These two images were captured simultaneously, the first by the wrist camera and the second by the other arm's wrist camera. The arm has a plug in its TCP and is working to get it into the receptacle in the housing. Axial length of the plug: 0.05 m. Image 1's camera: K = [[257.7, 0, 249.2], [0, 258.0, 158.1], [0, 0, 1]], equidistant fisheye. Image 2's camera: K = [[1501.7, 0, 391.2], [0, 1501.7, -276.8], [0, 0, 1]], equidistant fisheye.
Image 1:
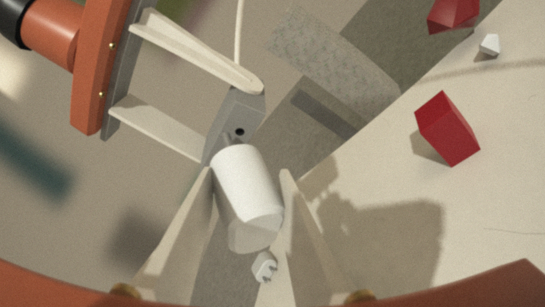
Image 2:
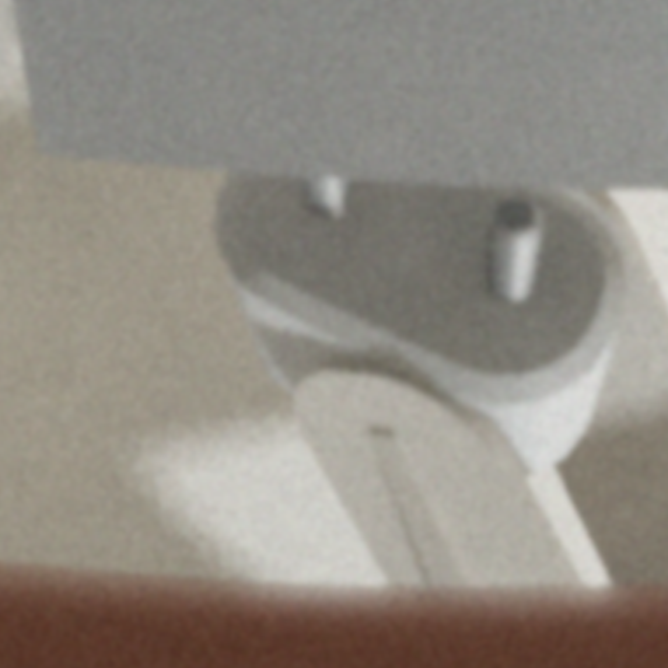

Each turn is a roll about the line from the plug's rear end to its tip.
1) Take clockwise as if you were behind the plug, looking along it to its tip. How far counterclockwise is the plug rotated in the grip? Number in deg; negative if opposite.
-1.2
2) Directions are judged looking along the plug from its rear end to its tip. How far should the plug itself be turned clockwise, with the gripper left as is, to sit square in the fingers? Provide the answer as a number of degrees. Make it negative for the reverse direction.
-1.2
